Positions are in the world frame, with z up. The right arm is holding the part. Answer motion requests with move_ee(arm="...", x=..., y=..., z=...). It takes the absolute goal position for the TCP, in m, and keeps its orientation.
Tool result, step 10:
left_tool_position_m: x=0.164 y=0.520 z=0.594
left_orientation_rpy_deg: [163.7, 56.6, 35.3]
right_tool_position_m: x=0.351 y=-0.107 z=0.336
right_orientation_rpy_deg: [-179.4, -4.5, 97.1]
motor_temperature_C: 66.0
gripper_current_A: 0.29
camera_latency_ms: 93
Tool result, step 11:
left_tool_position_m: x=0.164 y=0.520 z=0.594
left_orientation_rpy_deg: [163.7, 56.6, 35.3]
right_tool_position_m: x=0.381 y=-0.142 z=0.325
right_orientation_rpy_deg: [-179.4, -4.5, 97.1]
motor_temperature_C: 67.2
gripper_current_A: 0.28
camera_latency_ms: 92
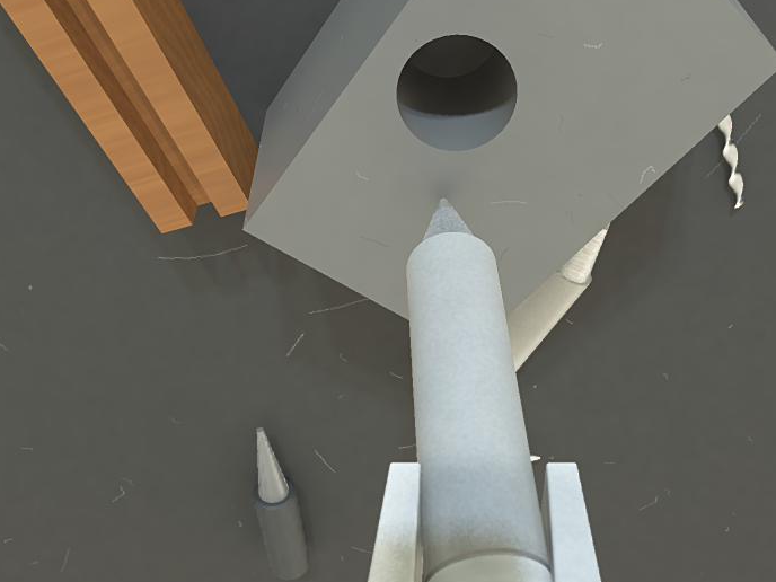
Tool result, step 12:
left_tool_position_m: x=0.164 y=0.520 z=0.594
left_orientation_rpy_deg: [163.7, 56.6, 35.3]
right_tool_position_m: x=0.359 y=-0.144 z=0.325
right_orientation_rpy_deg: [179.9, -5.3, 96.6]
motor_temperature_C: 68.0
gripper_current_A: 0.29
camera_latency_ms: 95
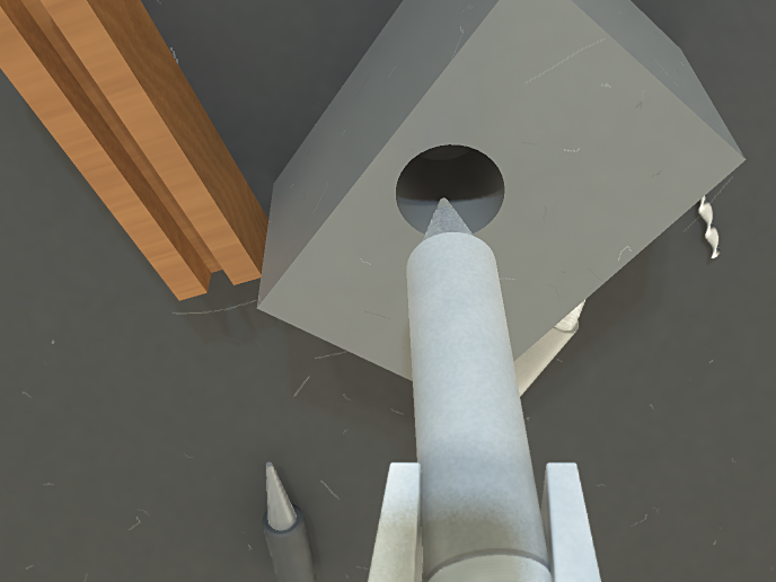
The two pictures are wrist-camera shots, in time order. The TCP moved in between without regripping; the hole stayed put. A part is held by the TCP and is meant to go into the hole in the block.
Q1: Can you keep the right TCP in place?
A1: move_ee(arm="right", x=0.359, y=-0.144, z=0.325)
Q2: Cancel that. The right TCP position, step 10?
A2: x=0.351 y=-0.107 z=0.336
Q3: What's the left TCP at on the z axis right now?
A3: 0.594 m
